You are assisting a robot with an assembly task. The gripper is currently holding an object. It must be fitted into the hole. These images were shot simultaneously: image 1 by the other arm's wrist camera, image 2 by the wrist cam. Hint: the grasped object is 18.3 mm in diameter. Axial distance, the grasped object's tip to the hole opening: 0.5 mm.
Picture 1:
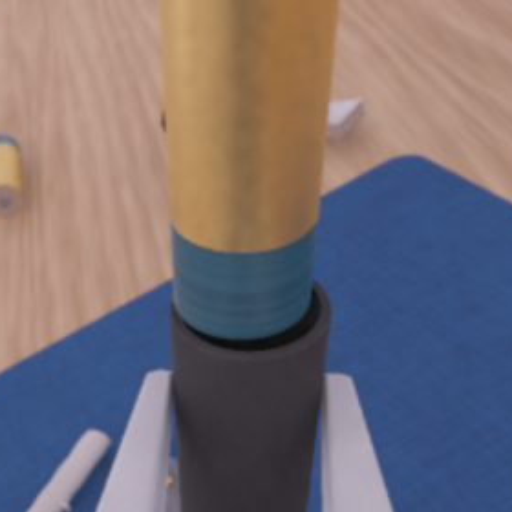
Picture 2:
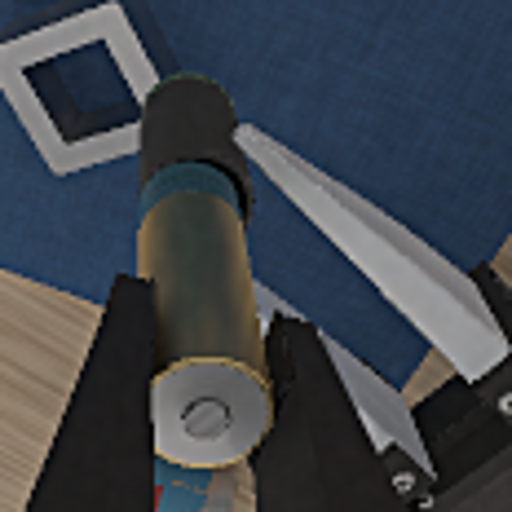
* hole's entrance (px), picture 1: x=249, y=305
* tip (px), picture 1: x=241, y=298
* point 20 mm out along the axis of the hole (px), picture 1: x=254, y=168
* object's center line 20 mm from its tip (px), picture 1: x=244, y=160
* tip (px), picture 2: x=188, y=206
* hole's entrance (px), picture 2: x=197, y=204
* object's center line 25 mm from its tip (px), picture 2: x=194, y=270
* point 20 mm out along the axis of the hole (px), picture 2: x=202, y=254
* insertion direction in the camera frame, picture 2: [0.02, -0.54, 0.84]
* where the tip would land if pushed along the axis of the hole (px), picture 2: x=188, y=205
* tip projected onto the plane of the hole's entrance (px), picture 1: x=241, y=300

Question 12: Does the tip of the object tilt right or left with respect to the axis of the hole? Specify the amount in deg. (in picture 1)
0.0°

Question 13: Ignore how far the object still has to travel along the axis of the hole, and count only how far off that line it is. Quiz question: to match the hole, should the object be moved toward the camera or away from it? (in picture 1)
Toward it

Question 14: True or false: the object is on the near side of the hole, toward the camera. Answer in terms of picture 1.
False

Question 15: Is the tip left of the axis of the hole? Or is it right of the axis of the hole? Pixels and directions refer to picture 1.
left

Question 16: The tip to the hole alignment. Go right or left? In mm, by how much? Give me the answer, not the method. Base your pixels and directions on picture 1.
right, 1.1 mm
